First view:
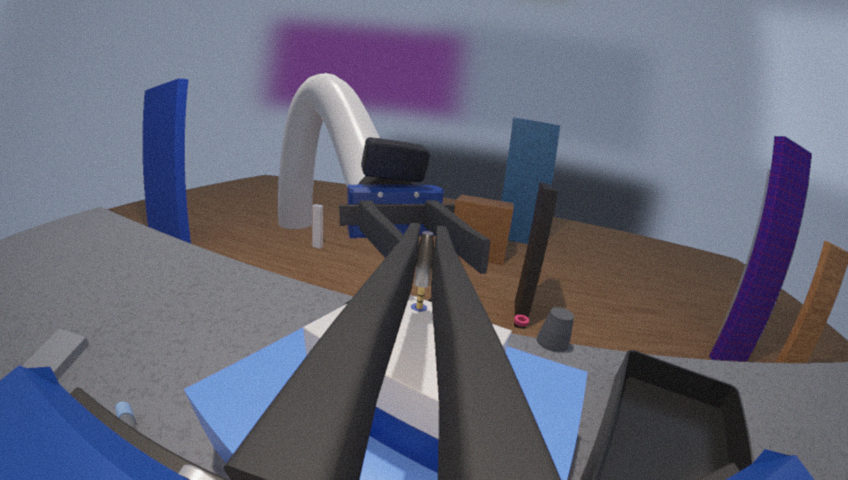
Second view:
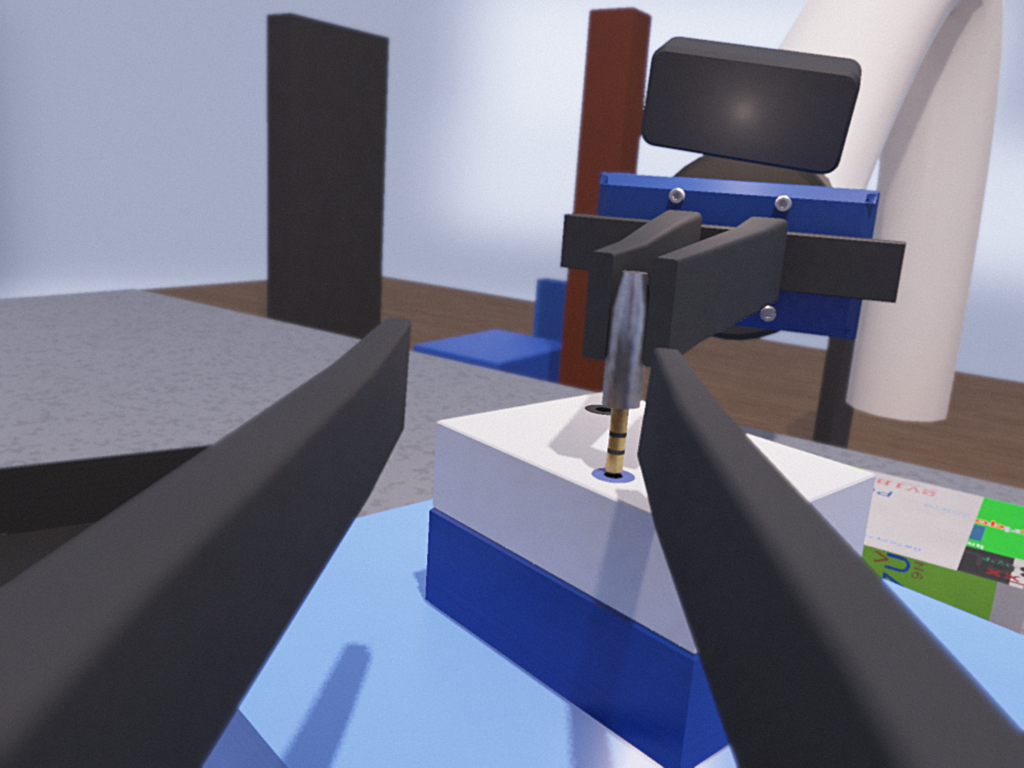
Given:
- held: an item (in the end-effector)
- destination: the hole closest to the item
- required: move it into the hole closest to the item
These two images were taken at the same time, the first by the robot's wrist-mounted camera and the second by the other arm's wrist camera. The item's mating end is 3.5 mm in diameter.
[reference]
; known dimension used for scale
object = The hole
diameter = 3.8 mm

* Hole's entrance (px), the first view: (418, 307)
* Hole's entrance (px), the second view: (613, 475)
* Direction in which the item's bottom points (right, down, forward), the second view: [-0.08, 0.97, 0.21]
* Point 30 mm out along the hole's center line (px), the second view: (628, 325)
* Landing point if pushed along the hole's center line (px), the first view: (419, 308)
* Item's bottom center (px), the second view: (613, 472)
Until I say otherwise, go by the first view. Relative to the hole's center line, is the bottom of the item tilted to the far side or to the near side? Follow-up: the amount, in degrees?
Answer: Far side, 1.3 degrees
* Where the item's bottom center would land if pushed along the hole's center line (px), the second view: (613, 473)
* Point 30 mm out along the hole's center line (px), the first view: (425, 252)
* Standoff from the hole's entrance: 0.2 mm
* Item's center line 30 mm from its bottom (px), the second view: (629, 323)
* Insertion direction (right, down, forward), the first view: [-0.10, 0.95, 0.31]
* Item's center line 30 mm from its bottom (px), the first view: (425, 253)
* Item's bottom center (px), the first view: (419, 308)
